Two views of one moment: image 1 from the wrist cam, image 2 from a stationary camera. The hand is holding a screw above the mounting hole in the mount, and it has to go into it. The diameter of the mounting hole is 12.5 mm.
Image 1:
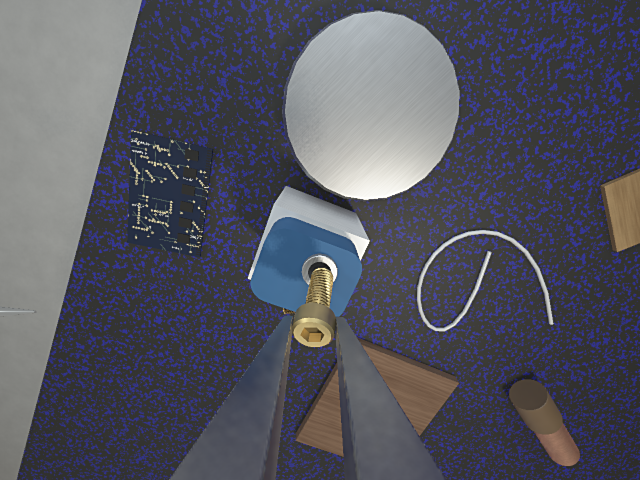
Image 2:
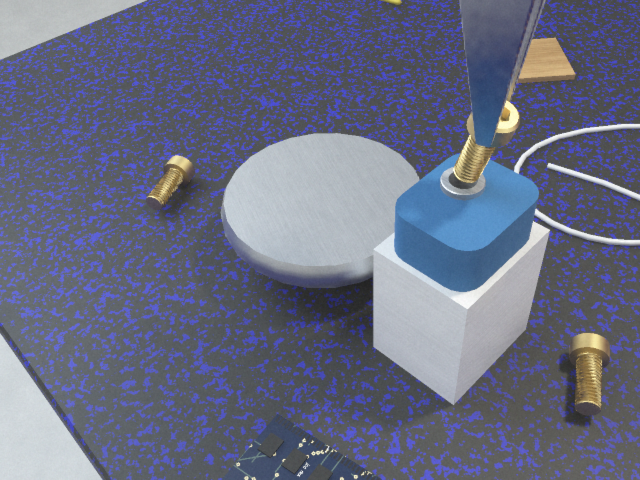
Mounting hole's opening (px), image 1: (319, 272)
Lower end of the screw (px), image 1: (322, 276)
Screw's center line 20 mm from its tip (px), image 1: (317, 303)
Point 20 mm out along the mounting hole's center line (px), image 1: (319, 290)
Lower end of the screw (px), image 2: (466, 172)
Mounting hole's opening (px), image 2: (463, 179)
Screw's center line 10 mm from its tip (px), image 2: (473, 158)
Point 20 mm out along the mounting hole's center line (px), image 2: (467, 142)
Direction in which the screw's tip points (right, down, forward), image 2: [-0.15, 0.52, 0.84]
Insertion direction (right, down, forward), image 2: [0.05, 0.70, 0.71]
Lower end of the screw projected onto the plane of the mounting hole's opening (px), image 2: (465, 177)
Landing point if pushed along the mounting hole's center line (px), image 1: (322, 273)
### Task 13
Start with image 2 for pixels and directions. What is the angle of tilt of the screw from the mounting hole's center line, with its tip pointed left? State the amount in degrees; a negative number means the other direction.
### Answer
14
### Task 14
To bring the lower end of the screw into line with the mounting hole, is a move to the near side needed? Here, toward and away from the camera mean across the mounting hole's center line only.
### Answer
Yes
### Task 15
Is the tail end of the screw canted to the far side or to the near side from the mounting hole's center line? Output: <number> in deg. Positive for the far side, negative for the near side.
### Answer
-10
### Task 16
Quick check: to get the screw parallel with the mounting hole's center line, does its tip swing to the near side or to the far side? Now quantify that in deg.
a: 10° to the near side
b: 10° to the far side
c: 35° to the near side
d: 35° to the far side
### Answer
a
